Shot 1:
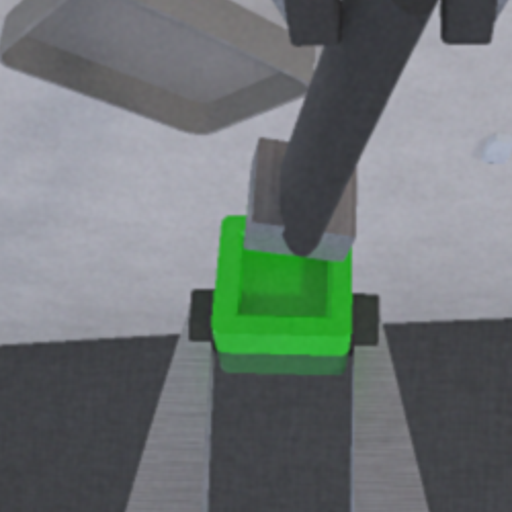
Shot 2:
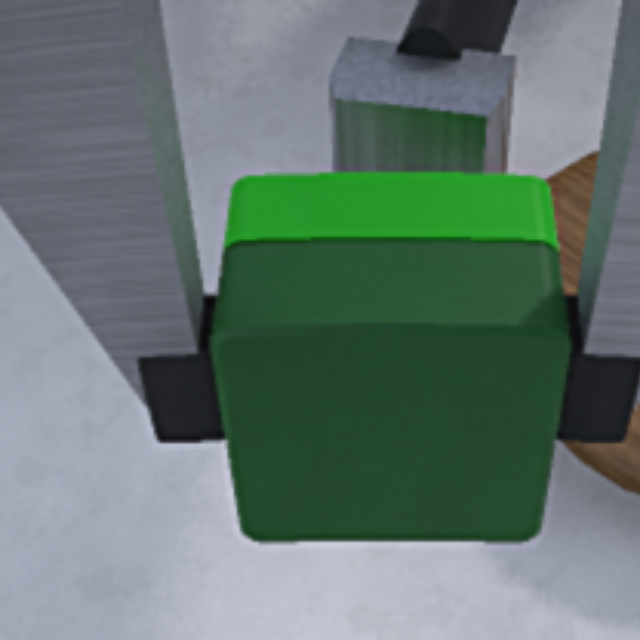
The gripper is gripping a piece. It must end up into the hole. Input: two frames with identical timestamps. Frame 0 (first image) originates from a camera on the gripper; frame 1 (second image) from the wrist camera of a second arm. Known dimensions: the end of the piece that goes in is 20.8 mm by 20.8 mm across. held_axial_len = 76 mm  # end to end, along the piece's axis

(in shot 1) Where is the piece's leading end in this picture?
(293, 218)

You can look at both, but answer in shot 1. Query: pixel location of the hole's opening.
(283, 273)

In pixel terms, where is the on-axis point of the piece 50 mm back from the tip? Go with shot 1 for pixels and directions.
(358, 62)

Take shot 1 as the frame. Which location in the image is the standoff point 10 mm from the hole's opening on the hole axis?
(283, 251)

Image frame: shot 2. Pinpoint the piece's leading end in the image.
(409, 165)

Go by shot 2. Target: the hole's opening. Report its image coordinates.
(390, 288)

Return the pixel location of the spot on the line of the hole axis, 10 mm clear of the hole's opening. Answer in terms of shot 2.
(390, 232)

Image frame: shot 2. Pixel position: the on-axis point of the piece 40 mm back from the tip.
(466, 16)

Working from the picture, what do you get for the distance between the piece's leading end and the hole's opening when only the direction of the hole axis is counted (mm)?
23.8 mm

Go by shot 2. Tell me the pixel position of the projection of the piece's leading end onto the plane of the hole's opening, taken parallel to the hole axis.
(411, 288)

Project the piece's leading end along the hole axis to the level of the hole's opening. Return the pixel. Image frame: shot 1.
(293, 273)

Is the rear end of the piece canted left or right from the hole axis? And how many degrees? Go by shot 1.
Right, 12°

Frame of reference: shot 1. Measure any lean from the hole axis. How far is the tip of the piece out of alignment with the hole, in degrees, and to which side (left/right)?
12 degrees, left

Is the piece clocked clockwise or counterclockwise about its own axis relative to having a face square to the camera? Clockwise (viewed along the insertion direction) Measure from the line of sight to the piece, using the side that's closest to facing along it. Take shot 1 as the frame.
Counterclockwise

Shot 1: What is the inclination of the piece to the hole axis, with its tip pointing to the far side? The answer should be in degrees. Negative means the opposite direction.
1

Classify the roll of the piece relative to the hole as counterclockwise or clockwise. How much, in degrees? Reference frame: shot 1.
0°

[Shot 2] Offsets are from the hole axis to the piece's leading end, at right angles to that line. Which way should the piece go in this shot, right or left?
It should go left.

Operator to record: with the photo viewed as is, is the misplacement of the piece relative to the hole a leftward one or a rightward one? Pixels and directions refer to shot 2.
Rightward

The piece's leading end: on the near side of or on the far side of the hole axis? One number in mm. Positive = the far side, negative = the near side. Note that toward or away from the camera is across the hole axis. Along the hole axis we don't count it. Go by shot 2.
0.1

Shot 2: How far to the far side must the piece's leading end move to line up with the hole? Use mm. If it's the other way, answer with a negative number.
-0.1

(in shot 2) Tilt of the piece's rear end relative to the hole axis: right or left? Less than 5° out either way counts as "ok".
Right

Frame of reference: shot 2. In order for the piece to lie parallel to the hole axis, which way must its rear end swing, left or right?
Left
